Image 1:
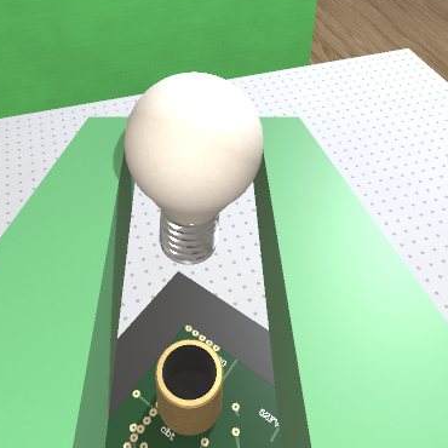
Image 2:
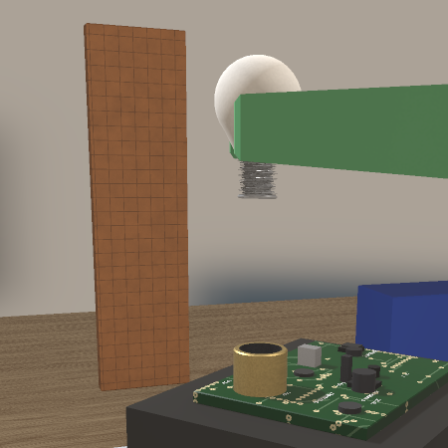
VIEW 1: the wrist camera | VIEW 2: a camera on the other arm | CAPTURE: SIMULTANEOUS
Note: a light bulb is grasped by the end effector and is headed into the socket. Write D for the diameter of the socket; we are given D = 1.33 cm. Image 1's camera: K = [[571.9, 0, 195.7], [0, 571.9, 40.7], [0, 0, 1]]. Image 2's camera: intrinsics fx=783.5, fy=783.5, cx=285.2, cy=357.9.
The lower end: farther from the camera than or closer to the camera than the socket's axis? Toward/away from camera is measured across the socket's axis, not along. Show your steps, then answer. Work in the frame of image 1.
Image 1: lower end at (188, 241), socket at (189, 371)
Image 2: lower end at (257, 198), socket at (260, 348)
Let g be the gap along the axis, d the offset away from image 1's camera, and s the offset to the right in image 1
s ≈ 0.1 mm
In image 1 it looks 22.9 mm out along the axis: 0.48 g + 0.88 d = 22.9
In image 2 it looks 43.6 mm out along the axis: 0.97 g - 0.03 d + 0.25 s = 43.6
Solving: g = 45.0 mm, d = 1.5 mm
Answer: Farther
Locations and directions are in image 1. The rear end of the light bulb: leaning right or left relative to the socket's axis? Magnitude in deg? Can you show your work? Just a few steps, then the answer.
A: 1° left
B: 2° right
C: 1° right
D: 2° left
Lower end at (188, 241)
30 mm back along its center line: (194, 128)
If it were straight, that would be at (187, 127)
The difference has a component of 7.5 px right
At about 5.67 px/mm, that's 7.5 / 5.67 = 1.3 mm
Its rear end leans asin(1.3 / 30) = 2° that way, so its lower end points left
Answer: B
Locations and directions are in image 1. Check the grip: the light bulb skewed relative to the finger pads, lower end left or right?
Left
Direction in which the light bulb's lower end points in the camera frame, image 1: [-0.04, 0.85, 0.52]
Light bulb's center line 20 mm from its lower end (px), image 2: (258, 126)
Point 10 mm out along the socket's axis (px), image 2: (261, 316)
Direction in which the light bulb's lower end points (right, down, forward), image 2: [-0.02, 0.98, 0.22]
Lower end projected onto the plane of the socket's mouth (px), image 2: (255, 348)
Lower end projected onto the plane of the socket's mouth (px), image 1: (189, 364)
